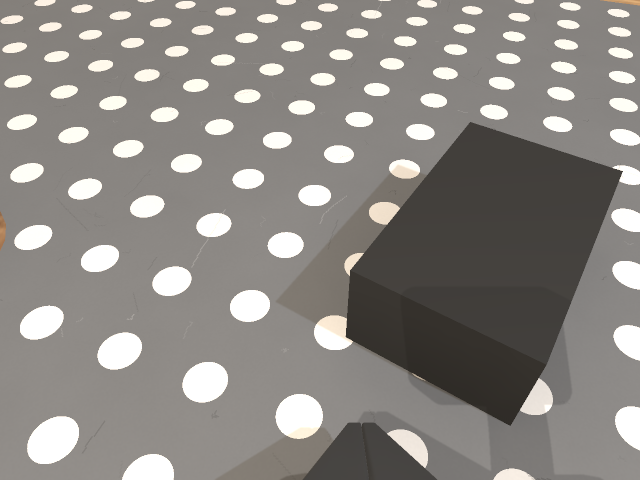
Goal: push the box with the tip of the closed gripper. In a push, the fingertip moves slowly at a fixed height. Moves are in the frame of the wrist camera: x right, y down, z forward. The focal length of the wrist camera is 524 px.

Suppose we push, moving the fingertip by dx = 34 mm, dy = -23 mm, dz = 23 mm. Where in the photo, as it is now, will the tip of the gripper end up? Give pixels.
(474, 332)

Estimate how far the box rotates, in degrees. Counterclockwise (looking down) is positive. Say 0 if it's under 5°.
7

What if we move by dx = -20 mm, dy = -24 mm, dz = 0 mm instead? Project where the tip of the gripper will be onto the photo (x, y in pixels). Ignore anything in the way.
(278, 344)
